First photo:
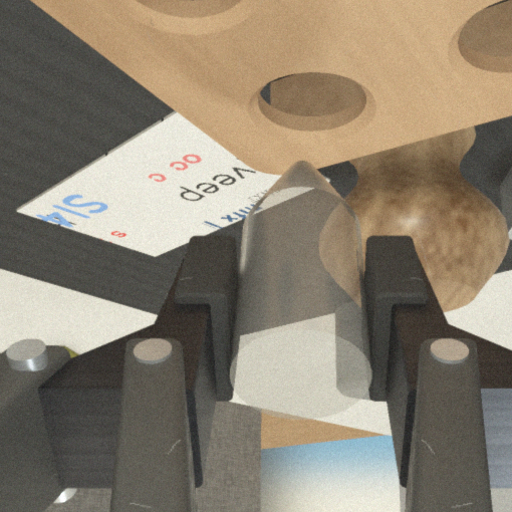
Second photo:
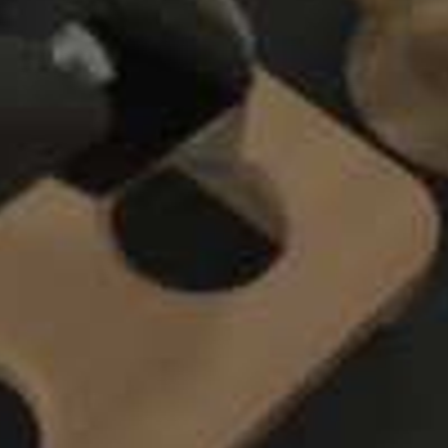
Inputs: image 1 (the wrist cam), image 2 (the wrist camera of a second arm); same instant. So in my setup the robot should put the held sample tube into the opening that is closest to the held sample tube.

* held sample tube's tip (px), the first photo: (302, 171)
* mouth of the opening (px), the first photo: (312, 110)
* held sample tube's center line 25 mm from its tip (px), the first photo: (301, 259)
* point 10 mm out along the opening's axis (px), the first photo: (312, 156)
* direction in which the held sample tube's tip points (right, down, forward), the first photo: [0.01, -0.72, 0.70]
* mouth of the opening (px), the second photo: (200, 208)
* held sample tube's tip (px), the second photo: (220, 152)
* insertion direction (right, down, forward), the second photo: [0.02, 0.60, 0.80]
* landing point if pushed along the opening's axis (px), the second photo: (212, 220)
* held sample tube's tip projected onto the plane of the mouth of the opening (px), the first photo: (301, 112)
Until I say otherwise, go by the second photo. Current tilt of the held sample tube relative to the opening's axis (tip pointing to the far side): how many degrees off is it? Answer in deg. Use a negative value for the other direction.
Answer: 12.0
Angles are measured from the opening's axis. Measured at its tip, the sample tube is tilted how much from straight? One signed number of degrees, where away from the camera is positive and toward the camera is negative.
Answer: +12.0°
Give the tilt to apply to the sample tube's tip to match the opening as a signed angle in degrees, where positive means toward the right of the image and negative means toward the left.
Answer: -23.6°
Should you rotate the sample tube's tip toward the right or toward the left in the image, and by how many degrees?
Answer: Toward the left, 23.6°
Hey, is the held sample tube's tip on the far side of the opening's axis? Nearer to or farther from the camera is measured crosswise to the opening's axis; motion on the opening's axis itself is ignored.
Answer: no
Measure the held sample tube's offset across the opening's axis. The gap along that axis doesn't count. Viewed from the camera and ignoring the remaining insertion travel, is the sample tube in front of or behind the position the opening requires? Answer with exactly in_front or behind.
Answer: in_front
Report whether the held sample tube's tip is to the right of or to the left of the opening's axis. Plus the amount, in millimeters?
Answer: 1 mm right
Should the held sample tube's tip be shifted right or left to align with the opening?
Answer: left
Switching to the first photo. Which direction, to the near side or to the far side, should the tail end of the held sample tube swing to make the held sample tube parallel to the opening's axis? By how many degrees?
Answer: 26.4 degrees to the far side
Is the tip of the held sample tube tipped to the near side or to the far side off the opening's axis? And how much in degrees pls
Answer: 26.4 degrees to the far side
